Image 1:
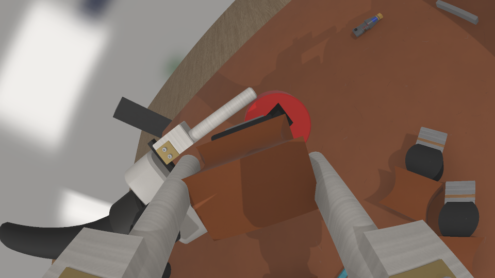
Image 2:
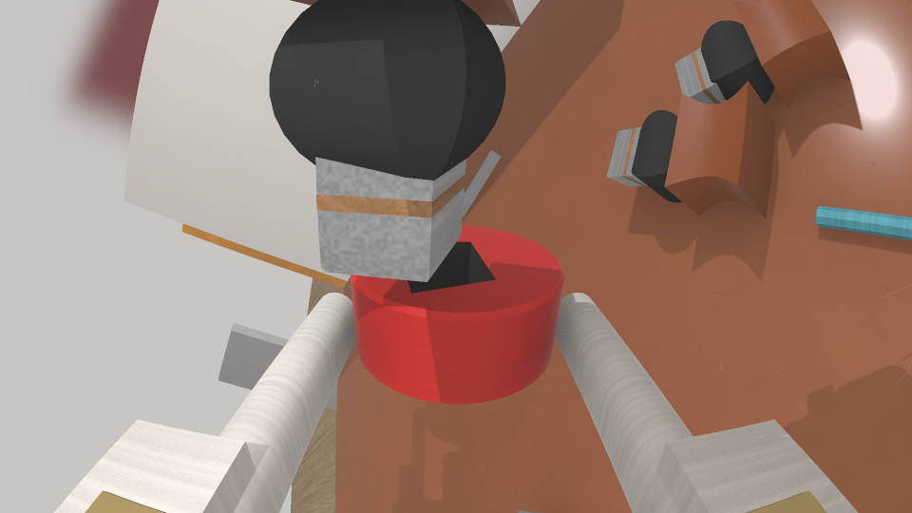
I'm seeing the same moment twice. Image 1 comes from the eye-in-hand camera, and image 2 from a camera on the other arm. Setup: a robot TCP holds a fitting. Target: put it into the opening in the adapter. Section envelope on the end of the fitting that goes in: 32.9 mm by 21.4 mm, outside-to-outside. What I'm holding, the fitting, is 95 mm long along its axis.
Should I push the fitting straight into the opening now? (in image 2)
Not yet. Twist the fitting 27° anticlockwise, as seen from its tail end. Shift the fitting 10.6 mm to the right and 19.7 mm away from the viewer. Then guide it straight in.
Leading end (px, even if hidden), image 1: (248, 133)
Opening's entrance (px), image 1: (274, 125)
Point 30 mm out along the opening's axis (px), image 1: (278, 134)
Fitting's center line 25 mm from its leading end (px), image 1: (249, 143)
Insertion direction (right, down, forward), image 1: [0.01, -0.30, 0.95]
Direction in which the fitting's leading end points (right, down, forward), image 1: [-0.02, -0.32, 0.95]
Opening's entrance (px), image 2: (443, 261)
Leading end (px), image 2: (400, 251)
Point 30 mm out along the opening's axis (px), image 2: (445, 153)
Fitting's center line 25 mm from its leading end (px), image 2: (402, 139)
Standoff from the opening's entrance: 11.3 mm
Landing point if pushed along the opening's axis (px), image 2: (401, 296)
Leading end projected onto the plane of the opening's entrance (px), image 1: (249, 129)
